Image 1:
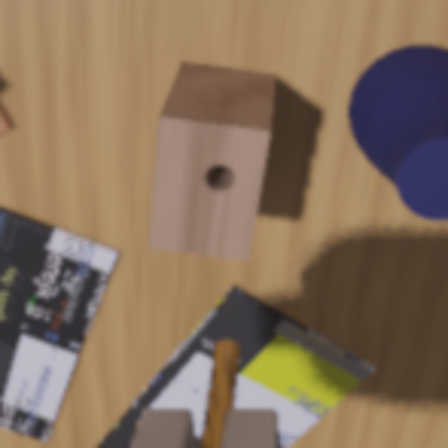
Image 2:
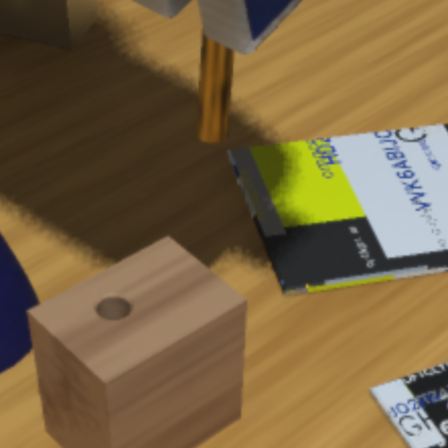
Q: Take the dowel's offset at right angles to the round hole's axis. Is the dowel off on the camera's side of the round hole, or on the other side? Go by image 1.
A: the other side
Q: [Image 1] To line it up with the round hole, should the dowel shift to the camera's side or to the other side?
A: the camera's side
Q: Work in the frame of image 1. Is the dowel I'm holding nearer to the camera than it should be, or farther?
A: It's farther than it should be.
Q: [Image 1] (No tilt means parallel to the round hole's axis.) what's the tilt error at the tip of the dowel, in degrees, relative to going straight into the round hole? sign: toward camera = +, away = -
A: +3°
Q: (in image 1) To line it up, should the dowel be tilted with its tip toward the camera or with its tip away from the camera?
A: Tilt it 3° with its tip away from the camera.
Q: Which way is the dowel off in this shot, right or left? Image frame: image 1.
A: It's off to the right.
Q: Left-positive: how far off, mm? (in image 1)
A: -7 mm
